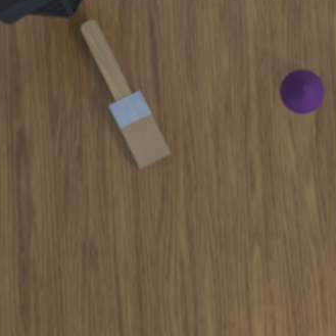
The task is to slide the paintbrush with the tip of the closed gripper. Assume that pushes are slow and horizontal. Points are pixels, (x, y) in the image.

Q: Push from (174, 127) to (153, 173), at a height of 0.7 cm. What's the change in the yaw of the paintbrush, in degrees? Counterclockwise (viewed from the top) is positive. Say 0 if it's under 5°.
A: -15
